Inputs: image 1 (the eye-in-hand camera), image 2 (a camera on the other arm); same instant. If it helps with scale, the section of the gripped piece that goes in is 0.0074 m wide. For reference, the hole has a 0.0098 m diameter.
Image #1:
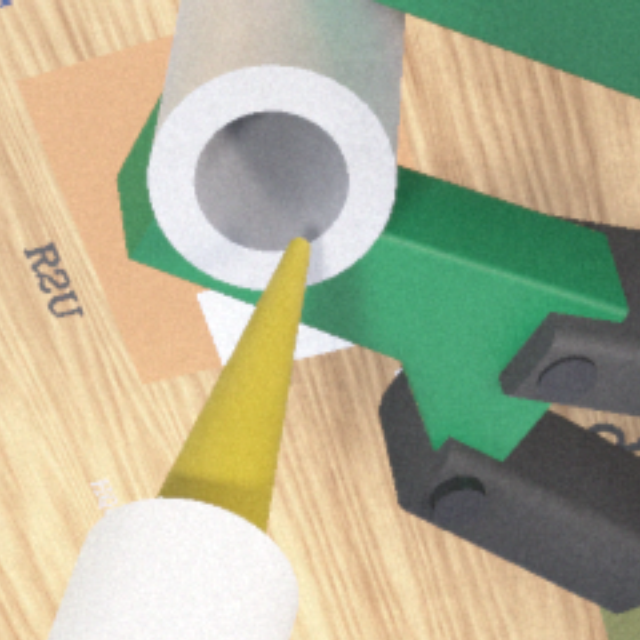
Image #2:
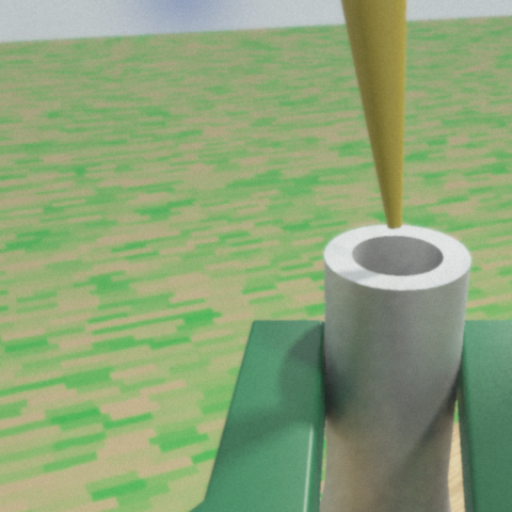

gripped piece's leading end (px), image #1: (299, 247)
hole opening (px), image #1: (271, 183)
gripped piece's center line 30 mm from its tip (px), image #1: (185, 591)
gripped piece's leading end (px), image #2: (394, 226)
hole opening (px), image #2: (397, 254)
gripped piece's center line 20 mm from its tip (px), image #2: (375, 11)
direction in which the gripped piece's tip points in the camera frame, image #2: [0.09, 0.87, 0.48]
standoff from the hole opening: 4.4 mm
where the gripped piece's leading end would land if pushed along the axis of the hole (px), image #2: (392, 266)
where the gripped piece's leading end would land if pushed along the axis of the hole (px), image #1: (303, 208)

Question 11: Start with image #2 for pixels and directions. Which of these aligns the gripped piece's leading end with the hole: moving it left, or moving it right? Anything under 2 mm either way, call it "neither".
neither

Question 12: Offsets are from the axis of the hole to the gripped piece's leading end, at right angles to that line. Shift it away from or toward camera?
Away

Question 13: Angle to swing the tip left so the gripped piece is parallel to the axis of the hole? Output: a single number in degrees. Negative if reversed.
+8

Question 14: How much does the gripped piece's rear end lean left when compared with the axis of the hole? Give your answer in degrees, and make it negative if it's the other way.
+8

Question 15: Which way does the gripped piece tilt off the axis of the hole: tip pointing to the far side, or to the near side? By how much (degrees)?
near side, 5 deg

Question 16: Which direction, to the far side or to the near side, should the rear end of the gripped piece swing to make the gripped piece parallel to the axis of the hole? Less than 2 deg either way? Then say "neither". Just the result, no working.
near side

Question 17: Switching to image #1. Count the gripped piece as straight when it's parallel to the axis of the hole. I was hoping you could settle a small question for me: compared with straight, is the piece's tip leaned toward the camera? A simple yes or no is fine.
Yes

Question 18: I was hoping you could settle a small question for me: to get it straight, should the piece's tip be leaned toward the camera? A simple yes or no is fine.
No
